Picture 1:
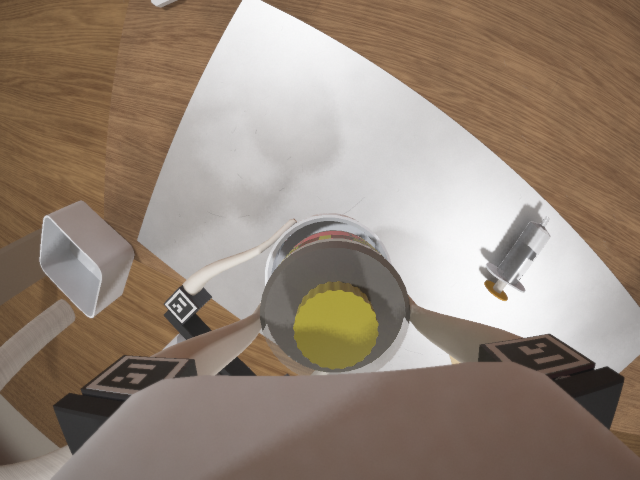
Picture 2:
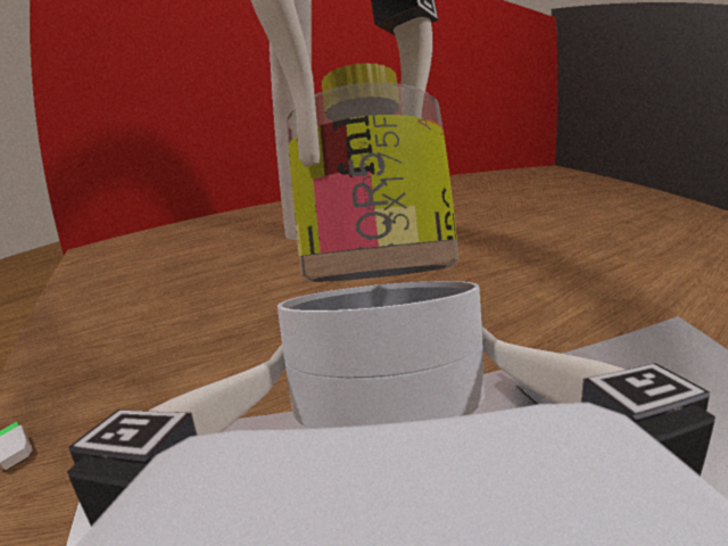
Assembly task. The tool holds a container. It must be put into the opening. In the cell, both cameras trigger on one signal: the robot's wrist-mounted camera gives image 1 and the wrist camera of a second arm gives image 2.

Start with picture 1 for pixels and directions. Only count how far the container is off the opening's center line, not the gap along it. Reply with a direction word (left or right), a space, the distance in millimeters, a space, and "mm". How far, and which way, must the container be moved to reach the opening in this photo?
left 2.3 mm
